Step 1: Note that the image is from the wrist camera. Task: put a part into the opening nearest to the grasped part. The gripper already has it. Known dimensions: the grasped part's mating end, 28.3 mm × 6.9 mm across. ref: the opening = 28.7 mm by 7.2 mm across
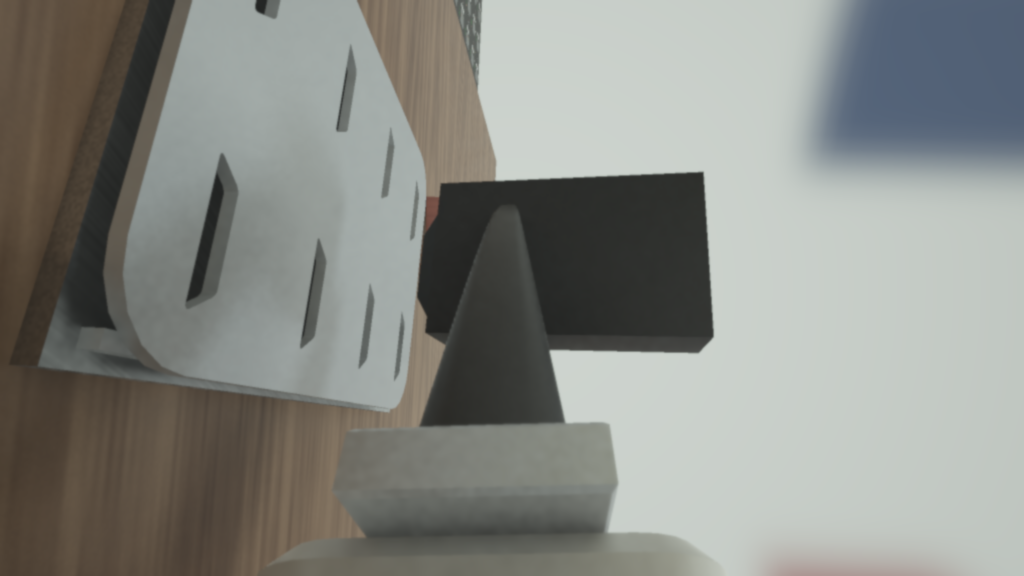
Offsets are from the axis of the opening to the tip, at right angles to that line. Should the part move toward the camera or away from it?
toward
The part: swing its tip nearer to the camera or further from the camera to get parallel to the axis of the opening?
Nearer
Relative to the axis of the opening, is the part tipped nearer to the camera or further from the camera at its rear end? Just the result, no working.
Nearer
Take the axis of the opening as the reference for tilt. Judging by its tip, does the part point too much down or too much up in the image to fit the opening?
down
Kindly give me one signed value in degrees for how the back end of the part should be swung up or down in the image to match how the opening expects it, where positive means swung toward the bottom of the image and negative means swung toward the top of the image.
+2°
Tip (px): (422, 268)
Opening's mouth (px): (315, 294)
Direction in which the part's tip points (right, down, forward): [-0.98, 0.00, 0.19]
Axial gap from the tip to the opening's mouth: 26.4 mm
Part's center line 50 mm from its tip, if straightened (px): (614, 274)
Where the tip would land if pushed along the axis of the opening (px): (325, 264)
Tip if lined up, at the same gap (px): (416, 298)
